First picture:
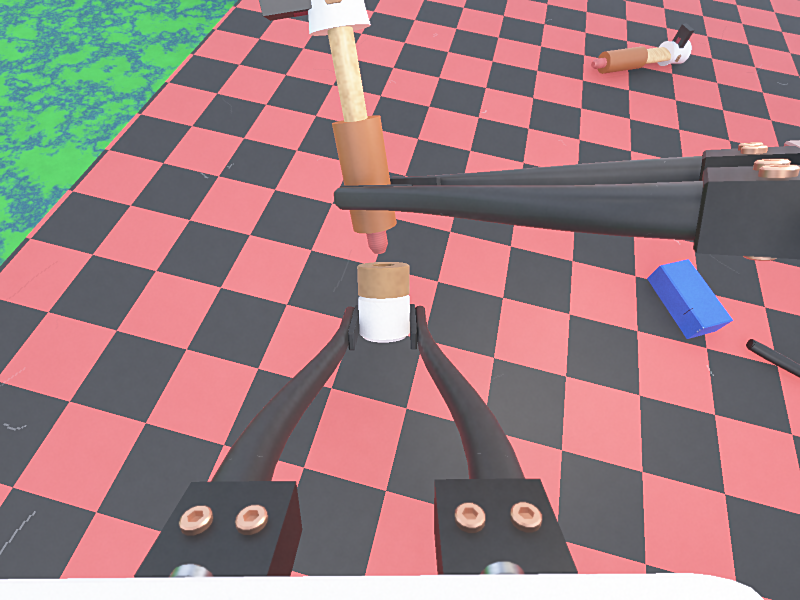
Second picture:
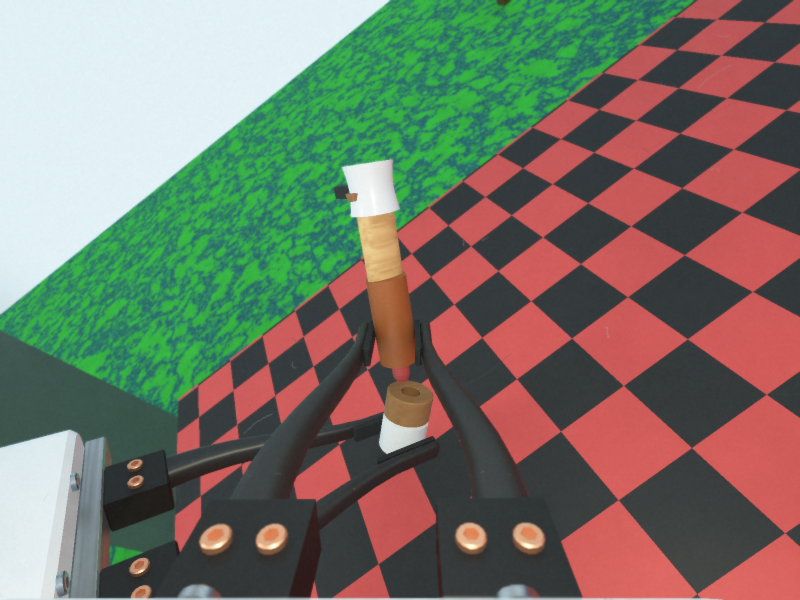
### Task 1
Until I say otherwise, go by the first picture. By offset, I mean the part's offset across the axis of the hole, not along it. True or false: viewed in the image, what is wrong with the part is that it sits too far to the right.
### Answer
False
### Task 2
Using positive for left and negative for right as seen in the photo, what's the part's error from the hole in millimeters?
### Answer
+1.1 mm
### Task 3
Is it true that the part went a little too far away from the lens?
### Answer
No
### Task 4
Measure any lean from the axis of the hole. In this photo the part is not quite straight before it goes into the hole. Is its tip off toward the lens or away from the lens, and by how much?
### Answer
Away from the lens, 14.8°
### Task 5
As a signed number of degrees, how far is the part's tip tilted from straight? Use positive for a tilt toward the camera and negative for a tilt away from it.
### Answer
-14.8°
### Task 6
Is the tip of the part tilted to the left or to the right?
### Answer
The tip is tilted to the right.
